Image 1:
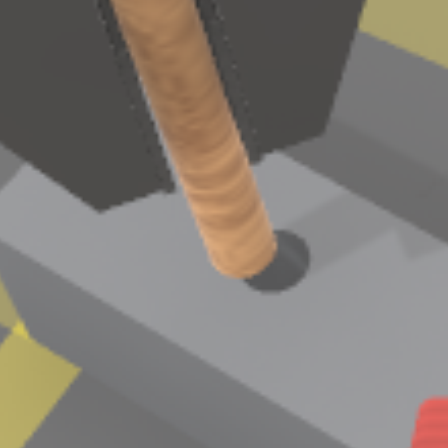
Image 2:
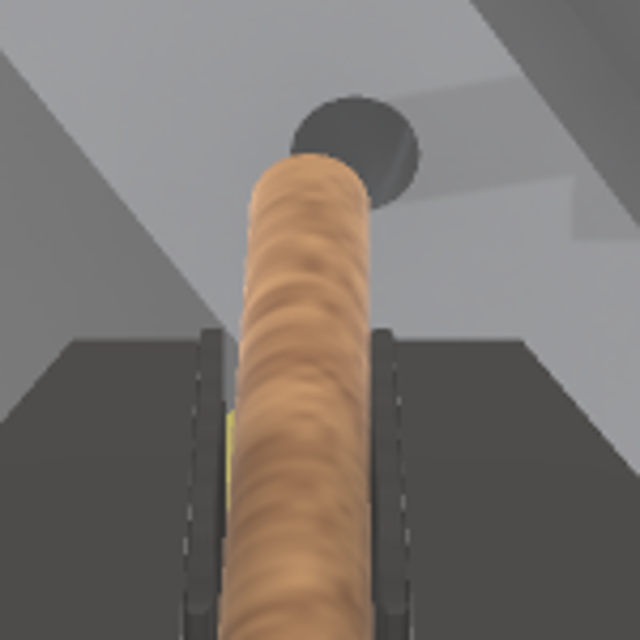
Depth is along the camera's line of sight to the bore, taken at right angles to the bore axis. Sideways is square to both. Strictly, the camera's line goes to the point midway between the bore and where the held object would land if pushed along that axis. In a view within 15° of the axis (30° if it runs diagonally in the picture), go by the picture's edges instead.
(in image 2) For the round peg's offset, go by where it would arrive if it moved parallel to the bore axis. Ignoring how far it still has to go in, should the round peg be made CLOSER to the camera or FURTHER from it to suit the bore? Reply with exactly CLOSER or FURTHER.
CLOSER

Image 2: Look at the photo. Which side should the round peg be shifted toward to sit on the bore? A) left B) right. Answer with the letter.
B

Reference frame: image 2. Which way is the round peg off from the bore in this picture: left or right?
left
